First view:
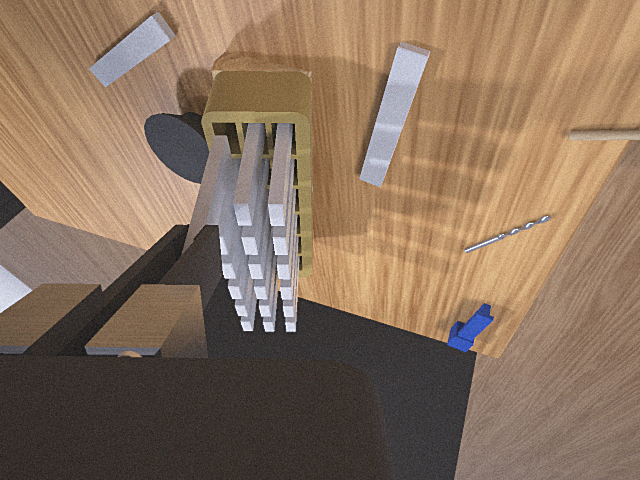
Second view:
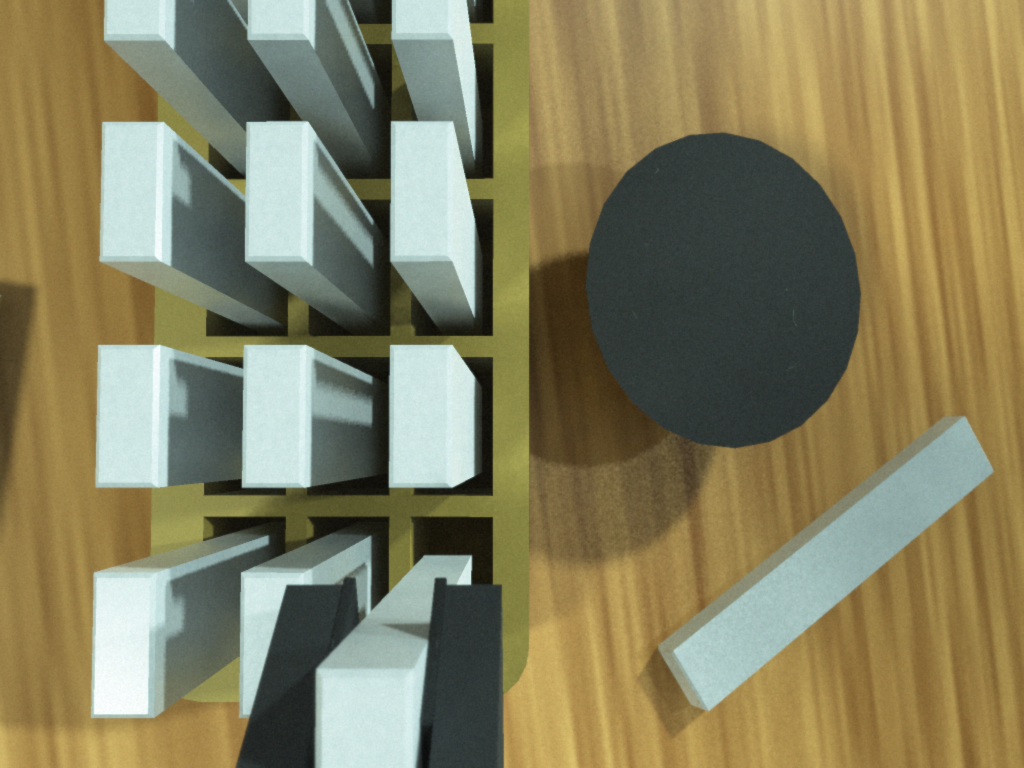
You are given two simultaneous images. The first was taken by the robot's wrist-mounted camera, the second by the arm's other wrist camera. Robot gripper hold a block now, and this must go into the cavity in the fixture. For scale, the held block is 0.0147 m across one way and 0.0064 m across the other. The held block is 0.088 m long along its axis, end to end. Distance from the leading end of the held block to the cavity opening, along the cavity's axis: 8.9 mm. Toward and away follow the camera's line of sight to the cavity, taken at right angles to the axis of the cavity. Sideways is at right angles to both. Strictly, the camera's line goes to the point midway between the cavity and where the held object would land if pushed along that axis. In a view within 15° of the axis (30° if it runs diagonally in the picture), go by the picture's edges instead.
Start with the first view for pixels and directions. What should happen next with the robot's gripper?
It's lined up and straight, so slide it straight in.
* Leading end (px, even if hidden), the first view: [223, 146]
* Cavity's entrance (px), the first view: [227, 138]
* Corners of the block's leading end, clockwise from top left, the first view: [215, 135], [226, 135], [231, 157], [220, 157]
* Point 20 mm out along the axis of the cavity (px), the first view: [220, 164]
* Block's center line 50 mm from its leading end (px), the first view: [205, 221]
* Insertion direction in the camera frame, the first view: [0.01, -0.80, 0.59]
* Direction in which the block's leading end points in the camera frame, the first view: [0.01, -0.80, 0.59]
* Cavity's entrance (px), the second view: [451, 586]
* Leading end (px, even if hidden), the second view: [448, 608]
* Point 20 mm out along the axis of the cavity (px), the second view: [441, 604]
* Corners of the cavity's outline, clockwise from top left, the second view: [410, 516], [492, 516], [492, 657], [409, 657]
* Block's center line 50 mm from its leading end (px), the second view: [415, 675]
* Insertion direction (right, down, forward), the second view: [0.01, 0.05, 1.00]
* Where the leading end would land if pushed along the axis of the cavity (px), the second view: [451, 600]
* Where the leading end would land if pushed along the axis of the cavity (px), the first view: [226, 135]
